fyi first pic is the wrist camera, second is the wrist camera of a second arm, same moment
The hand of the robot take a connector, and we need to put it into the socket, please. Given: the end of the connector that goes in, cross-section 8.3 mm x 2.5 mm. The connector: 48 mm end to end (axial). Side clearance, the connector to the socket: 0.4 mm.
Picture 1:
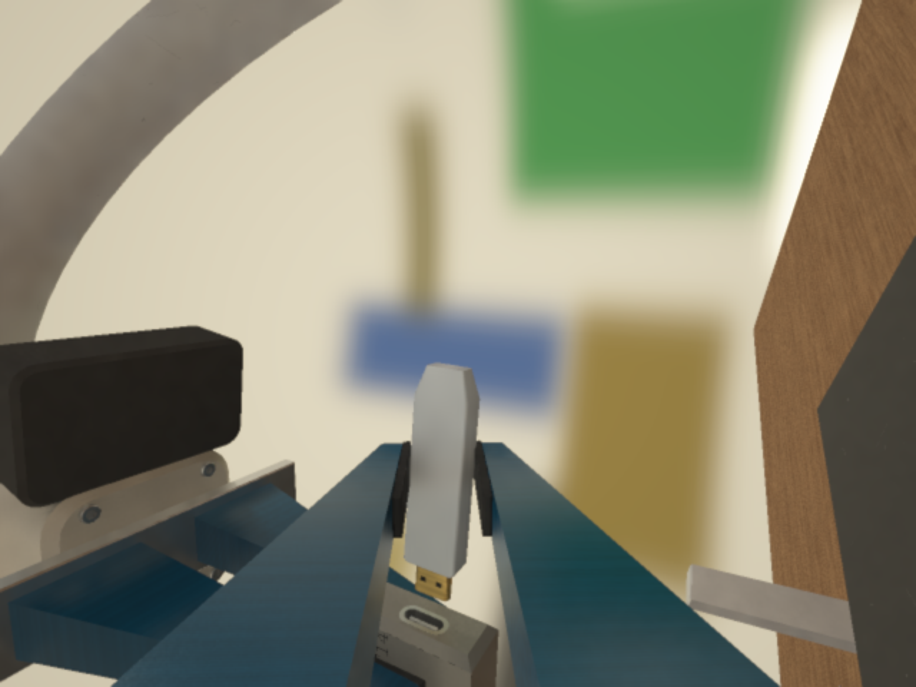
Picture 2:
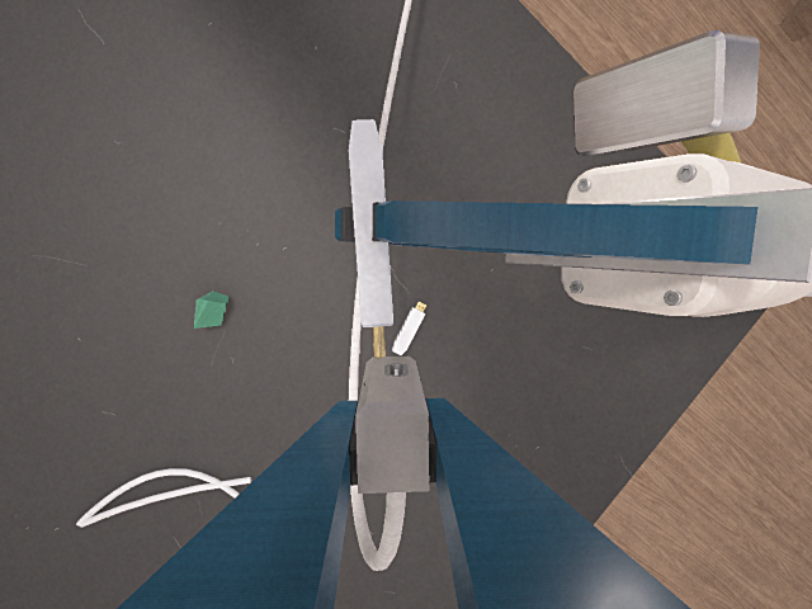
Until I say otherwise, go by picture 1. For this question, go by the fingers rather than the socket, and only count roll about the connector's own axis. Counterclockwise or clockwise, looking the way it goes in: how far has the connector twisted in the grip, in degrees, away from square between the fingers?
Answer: clockwise, 29 degrees

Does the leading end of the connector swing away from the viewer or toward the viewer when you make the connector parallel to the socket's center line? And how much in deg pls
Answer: 2° away
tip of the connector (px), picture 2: (379, 354)
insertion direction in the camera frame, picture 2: [0.02, 0.99, 0.12]
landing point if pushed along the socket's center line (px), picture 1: (432, 609)
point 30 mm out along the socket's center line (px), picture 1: (427, 481)

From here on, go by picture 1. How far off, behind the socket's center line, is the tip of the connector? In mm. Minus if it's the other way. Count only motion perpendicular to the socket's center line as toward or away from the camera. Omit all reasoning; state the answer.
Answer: 3.1

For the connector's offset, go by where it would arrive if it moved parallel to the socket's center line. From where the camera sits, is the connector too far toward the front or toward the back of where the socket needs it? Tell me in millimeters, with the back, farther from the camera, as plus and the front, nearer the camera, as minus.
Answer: +3.1 mm
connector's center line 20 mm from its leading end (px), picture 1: (439, 503)
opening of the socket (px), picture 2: (396, 369)

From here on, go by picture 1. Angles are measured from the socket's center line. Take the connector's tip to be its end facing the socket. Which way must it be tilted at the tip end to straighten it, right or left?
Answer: right

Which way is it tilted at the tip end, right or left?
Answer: left
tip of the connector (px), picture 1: (432, 593)
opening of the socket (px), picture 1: (423, 619)
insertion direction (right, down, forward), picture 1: [-0.03, 0.99, 0.16]
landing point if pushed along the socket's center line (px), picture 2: (380, 370)
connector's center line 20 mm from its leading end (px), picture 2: (373, 263)

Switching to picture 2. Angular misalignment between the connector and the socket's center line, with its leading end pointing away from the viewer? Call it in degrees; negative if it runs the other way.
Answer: -1

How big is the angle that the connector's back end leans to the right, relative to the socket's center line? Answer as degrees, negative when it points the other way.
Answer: -3

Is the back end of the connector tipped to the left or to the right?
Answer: left

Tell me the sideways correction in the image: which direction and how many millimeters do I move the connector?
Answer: Right, 3.5 mm
